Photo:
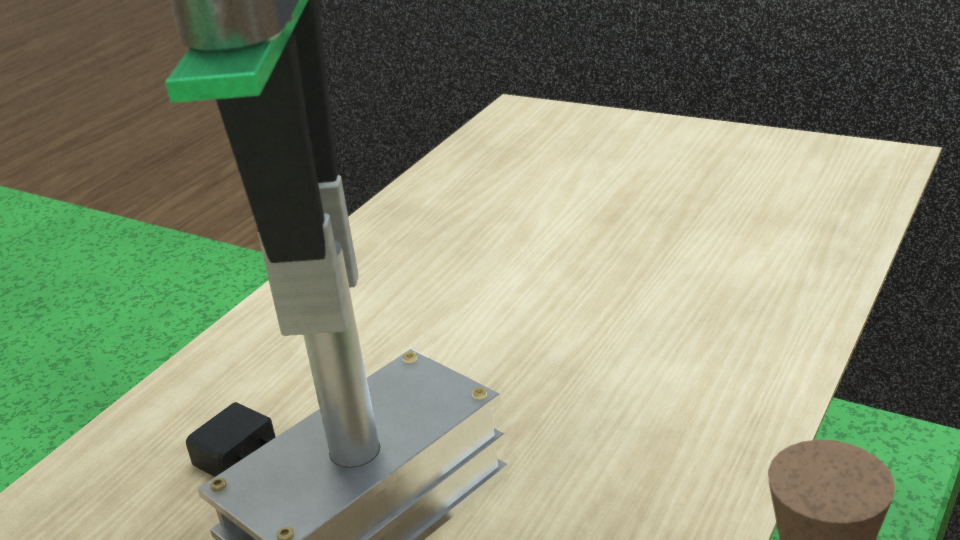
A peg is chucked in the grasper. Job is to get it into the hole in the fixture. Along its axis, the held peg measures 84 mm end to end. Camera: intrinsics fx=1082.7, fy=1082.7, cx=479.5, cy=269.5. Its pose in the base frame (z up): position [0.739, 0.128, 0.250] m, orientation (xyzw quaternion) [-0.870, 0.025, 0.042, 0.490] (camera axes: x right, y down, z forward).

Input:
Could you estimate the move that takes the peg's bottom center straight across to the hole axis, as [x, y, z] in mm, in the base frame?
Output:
[0.0, 0.0, 0.0]
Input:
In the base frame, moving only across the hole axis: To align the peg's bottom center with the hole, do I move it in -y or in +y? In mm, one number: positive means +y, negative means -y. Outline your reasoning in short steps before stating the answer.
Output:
Move right ≈ 0.0 mm, along [0.97, 0.22, 0.00]
Move away from the camera ≈ 0.0 mm, along [-0.22, 0.97, 0.00]
y: 0.0 × 0.22 + 0.0 × 0.97 = 0.0 mm
Final answer: 0.0
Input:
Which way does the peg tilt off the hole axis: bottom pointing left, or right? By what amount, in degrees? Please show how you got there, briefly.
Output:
Bottom at (354, 449)
30 mm back along its center line: (341, 384)
If it were straight, that would be at (341, 384)
The difference has a component of 0.1 px left
At about 2.89 px/mm, that's 0.1 / 2.89 = 0.0 mm
Its upper end leans asin(0.0 / 30) = 0° that way
Final answer: 0°
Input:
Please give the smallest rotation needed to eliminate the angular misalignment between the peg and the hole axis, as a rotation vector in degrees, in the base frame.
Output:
[0, 0, 0]
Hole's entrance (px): (354, 450)
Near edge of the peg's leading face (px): (357, 465)
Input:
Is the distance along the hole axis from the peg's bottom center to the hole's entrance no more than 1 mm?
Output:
Yes
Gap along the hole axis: 0.2 mm
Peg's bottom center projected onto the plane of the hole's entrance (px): (354, 450)
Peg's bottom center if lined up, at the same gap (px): (354, 449)
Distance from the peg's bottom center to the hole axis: 0.0 mm
